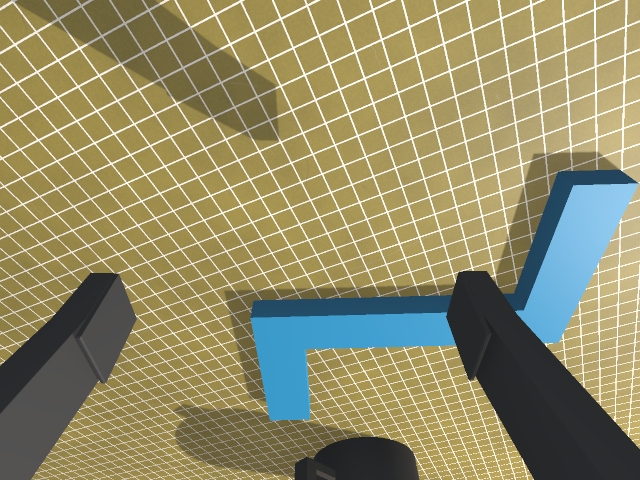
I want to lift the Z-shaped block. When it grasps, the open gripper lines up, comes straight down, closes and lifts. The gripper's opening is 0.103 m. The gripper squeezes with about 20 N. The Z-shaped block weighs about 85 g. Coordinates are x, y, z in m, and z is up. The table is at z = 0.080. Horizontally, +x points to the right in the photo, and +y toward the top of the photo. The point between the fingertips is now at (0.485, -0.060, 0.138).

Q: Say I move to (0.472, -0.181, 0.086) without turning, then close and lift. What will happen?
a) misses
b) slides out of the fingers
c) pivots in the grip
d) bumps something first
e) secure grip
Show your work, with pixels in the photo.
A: Open fingertips: (198, 381) and (368, 379)
Their height above the table: 0.006 m
Way in: clear.
The fingers overlap it by 0.006 m from their tips.
Width at the pads: 0.025 m
Once gripped, the pads press on it head-on.
Weight: about 85 g
Center of mass: (407, 321), 0.084 m horizontally from the middle of where it's gripped
The pads can hold that.
Answer: e

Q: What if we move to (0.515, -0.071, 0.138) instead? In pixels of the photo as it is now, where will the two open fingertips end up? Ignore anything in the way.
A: (230, 319) and (536, 317)

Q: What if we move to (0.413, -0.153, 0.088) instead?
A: (81, 355) and (266, 354)
